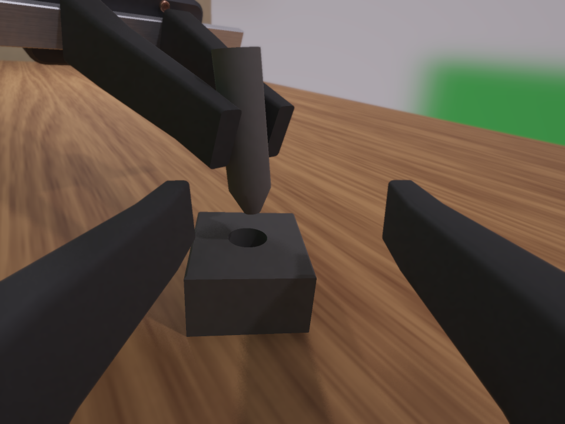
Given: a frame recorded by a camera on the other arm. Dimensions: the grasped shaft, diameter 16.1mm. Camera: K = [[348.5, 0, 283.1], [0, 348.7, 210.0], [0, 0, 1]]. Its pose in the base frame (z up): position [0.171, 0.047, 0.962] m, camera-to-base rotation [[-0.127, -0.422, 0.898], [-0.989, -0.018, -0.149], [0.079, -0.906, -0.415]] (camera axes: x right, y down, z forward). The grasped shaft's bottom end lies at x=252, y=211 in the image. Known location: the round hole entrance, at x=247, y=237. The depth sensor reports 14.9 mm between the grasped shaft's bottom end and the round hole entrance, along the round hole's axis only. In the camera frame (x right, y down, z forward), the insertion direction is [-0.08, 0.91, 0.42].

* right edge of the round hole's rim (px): x=267, y=238
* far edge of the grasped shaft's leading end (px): x=252, y=208
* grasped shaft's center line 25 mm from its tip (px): x=245, y=147
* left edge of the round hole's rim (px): x=227, y=236
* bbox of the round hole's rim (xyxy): [228, 228, 267, 247]
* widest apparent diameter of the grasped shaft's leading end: 17 px
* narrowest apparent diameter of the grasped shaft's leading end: 6 px
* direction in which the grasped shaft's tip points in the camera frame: [0.06, 0.92, 0.39]
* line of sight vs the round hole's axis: 61°
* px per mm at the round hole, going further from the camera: 1.2
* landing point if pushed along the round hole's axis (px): x=250, y=244
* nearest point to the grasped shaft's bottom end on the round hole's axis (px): x=249, y=205
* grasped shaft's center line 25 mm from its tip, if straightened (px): x=255, y=148
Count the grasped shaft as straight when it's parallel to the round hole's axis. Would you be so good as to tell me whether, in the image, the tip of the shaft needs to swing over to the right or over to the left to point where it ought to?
It needs to swing 8° over to the left.
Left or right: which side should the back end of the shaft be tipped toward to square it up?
Right
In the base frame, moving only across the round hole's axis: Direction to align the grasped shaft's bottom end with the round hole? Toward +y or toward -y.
+y
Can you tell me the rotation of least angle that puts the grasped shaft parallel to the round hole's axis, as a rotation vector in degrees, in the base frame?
[8, -3, 0]
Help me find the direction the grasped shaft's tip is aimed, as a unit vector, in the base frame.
[-0.05, -0.13, -0.99]
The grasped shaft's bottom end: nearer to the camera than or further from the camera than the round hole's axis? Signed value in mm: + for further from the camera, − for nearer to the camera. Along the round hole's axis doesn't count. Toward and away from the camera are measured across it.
-5.9
